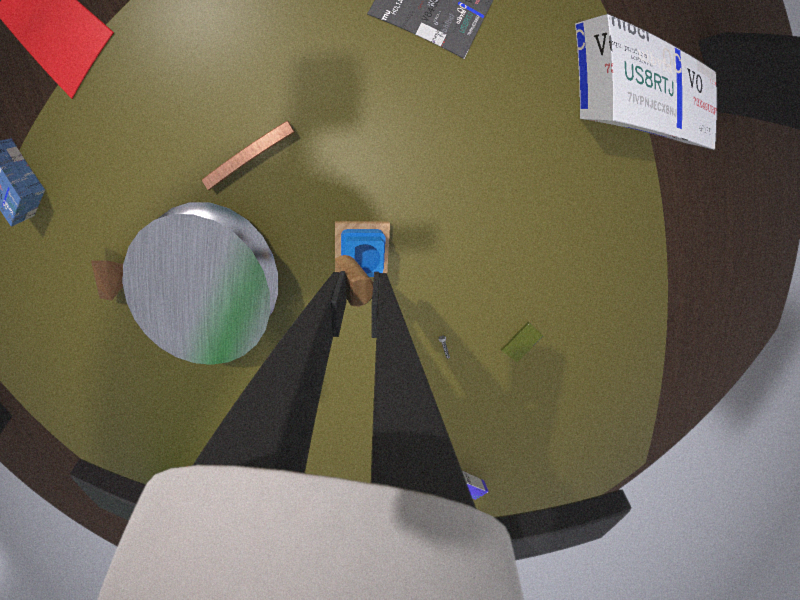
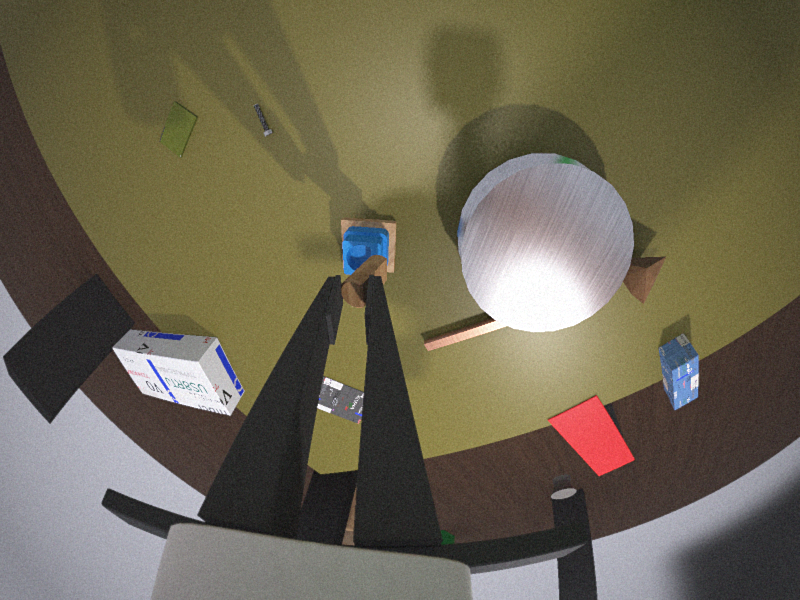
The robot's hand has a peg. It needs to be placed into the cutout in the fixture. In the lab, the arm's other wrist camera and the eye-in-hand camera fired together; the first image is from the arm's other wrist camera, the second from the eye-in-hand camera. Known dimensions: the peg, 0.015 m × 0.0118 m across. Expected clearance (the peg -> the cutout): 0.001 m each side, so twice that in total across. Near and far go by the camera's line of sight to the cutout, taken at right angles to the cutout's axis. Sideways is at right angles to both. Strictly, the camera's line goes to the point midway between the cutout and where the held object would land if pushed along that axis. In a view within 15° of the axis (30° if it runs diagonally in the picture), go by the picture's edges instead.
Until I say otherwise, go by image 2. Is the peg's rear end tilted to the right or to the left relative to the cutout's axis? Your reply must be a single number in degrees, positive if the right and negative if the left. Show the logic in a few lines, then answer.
Tip at (380,267)
20 mm back along its center line: (362,285)
If it were straight, that would be at (372,287)
The difference has a component of 9.5 px to the left
At about 2.15 px/mm, that's 9.5 / 2.15 = 4.4 mm
Its rear end leans asin(4.4 / 20) = 13° that way, so its tip points to the right
Answer: -13

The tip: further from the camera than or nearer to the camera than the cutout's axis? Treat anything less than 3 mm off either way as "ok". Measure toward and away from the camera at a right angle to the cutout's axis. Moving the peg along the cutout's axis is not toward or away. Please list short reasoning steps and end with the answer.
Image 2: tip at (380,267), cutout at (361,259)
Image 1: tip at (342,268), cutout at (364,259)
Let g be the gap along the axis, d the offset away from image 2's camera, and s the offset to the right in image 2
s ≈ 10.8 mm
In image 2 it looks -0.7 mm out along the axis: 0.5 g + 0.87 d - 0.05 s = -0.7
In image 1 it looks 1.6 mm out along the axis: 0.37 g - 0.76 d - 0.54 s = 1.6
Solving: g = 9.0 mm, d = -5.4 mm
Answer: nearer

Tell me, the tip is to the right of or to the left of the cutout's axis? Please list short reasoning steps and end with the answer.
Tip at (380,267), cutout at (361,259)
Gap along the axis ≈ 9.2 mm
Pushed straight in, it lands at (383,259)
Its miss has a component of 19.8 px to the right
Scale that way ≈ 1.84 px/mm
Offset = 19.8 / 1.84 = 10.8 mm
Answer: right

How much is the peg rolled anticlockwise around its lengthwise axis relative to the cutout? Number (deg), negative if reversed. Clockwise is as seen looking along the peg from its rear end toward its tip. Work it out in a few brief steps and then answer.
Across its tip, its midline runs from (371,265) to (388,268)
Matched to the cutout, that would run from (371,265) to (388,269)
So it's rolled about 2° anticlockwise
Answer: 2
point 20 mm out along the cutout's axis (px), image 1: (368,273)
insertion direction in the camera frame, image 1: [-0.16, -0.46, 0.87]
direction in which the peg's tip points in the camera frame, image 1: [-0.39, -0.45, 0.80]
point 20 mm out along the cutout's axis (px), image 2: (352,277)
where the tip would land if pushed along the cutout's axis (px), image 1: (342,261)

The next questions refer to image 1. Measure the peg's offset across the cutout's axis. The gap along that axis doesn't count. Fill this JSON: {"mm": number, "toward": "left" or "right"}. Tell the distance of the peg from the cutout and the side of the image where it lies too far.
{"mm": 12.0, "toward": "left"}

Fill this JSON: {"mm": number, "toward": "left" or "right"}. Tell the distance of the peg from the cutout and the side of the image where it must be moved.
{"mm": 12.0, "toward": "right"}

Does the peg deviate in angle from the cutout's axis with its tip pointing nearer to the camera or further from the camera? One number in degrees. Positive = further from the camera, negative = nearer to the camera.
-3

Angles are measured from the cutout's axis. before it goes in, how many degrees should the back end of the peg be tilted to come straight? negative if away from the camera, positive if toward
+3°
